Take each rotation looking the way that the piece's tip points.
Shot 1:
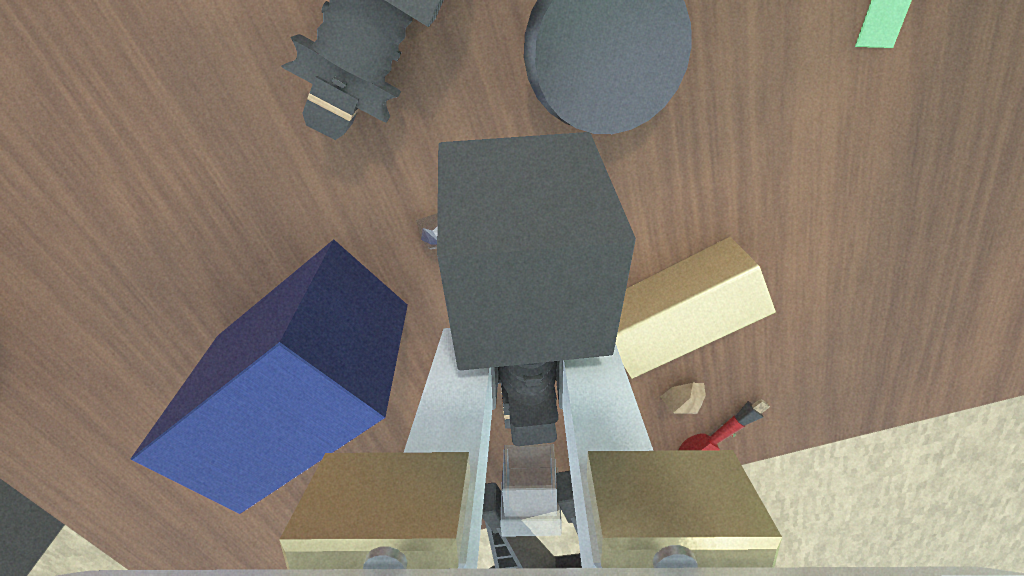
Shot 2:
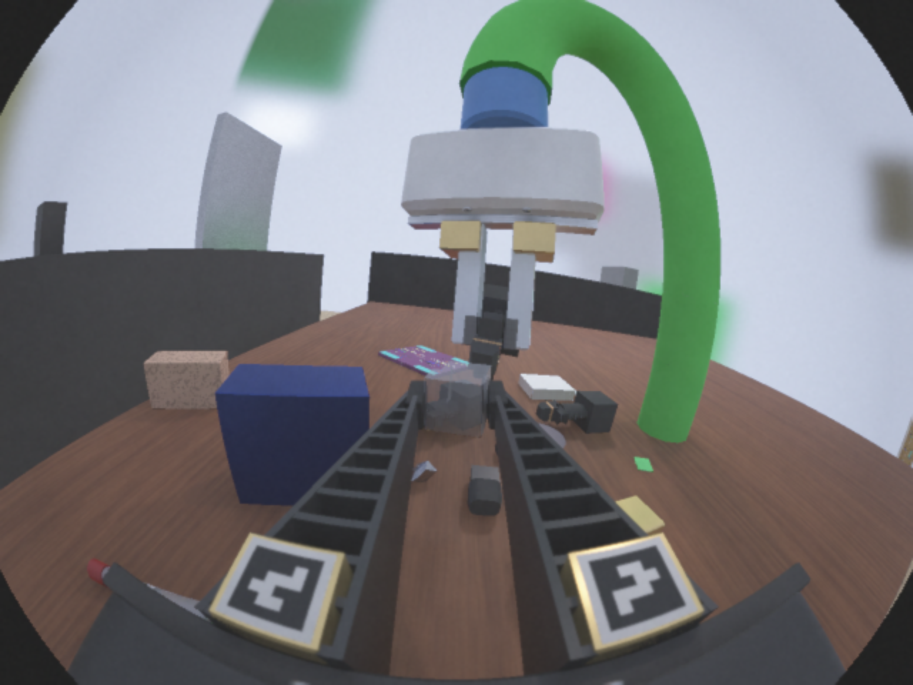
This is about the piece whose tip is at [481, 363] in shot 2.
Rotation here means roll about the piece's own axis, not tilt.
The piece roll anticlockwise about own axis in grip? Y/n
Yes

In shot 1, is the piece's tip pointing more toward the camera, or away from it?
Away
